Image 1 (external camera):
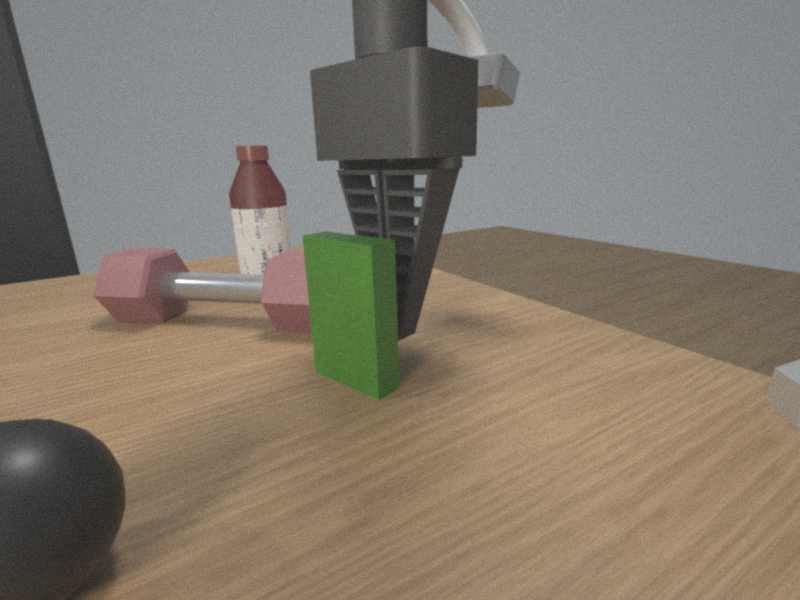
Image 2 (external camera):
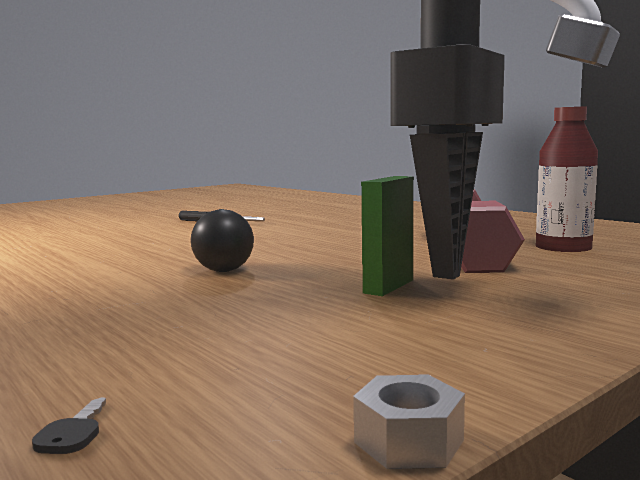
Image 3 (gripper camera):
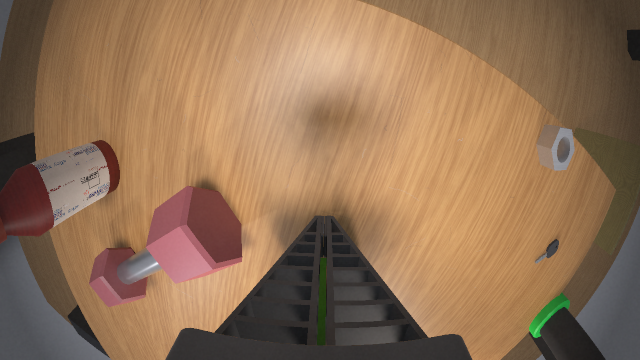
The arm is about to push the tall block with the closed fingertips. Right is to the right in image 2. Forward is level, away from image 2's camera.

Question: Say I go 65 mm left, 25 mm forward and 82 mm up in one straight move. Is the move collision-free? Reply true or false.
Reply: false
